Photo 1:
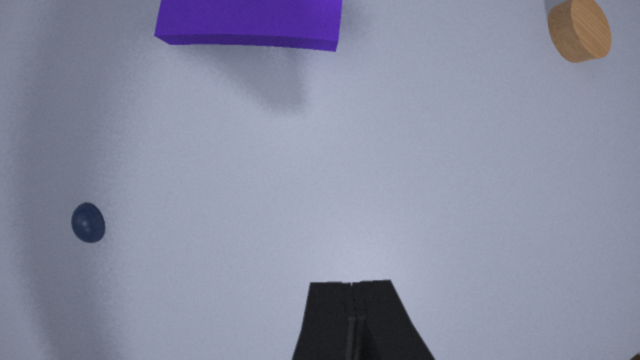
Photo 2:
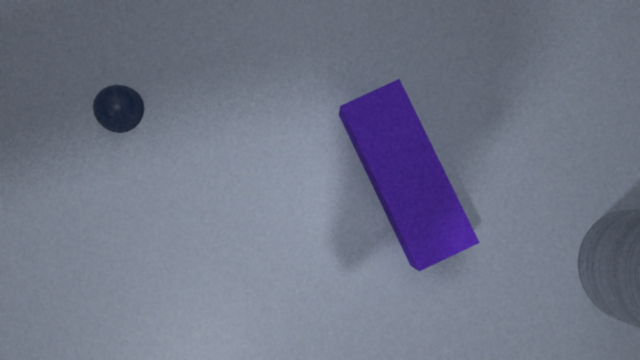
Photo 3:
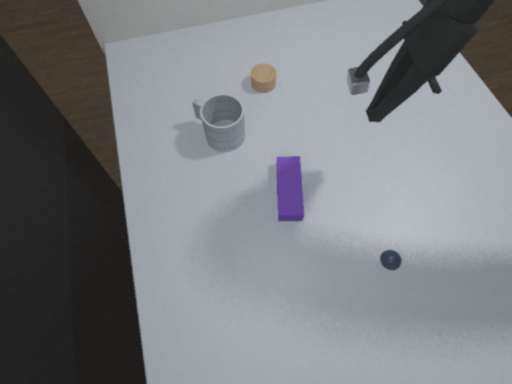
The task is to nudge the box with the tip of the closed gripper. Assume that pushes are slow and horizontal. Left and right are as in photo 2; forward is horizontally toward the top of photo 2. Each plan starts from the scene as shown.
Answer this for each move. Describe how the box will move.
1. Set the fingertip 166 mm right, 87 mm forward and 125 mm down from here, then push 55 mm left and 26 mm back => It slides, and turns clockwise by about 30° (seen from above).
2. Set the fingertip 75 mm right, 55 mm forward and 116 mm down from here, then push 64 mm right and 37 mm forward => It slides, and turns counterclockwise by about 50° (seen from above).
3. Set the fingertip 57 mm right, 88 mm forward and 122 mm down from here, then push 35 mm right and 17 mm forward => It slides, and turns counterclockwise by about 10° (seen from above).
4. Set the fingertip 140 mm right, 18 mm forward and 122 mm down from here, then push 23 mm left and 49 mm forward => It slides along with almost no turn.
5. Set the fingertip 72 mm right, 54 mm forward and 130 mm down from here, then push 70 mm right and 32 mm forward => It slides, and turns counterclockwise by about 45° (seen from above).
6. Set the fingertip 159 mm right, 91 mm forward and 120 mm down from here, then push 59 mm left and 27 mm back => It slides, and turns clockwise by about 35° (seen from above).
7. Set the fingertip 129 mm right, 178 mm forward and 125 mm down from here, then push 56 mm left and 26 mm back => It slides, and turns counterclockwise by about 30° (seen from above).
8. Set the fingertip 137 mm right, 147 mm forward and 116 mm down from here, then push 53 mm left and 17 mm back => It slides, and turns counterclockwise by about 15° (seen from above).
